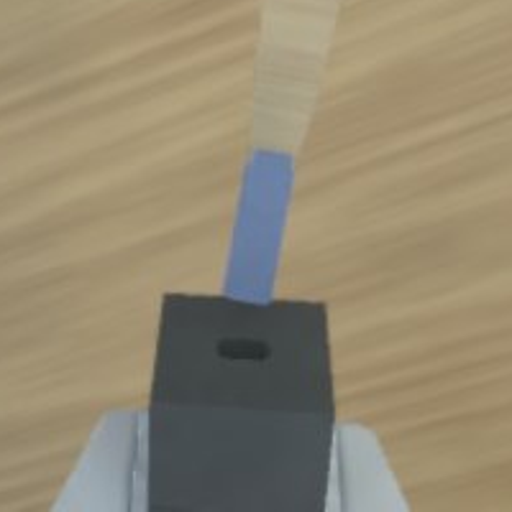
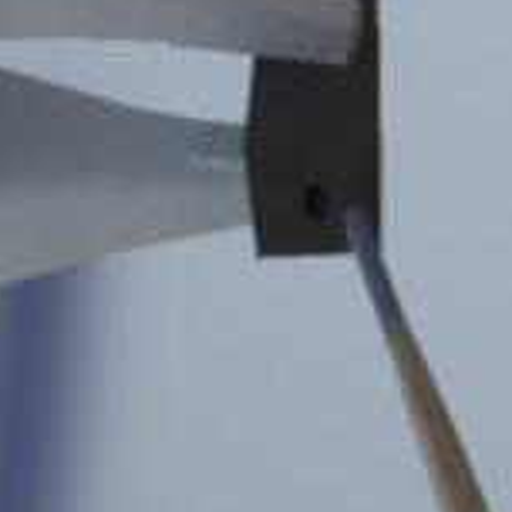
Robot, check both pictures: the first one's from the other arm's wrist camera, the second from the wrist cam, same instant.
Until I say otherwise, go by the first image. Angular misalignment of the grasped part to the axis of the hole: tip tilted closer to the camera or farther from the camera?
closer
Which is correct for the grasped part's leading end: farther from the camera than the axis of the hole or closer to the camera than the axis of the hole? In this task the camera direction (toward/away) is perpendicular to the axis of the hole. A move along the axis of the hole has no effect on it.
farther
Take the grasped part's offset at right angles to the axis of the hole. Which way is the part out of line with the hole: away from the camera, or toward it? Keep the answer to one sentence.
It is out of line away from the camera.
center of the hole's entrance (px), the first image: (243, 349)
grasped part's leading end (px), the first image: (246, 297)
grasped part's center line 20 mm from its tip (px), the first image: (290, 57)
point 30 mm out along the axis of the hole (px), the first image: (264, 5)
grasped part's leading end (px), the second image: (354, 219)
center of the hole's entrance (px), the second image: (315, 203)
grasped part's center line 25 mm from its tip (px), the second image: (451, 480)
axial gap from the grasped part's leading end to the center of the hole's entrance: 2.0 mm
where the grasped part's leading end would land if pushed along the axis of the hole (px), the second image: (354, 202)
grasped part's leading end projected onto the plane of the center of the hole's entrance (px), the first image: (245, 317)
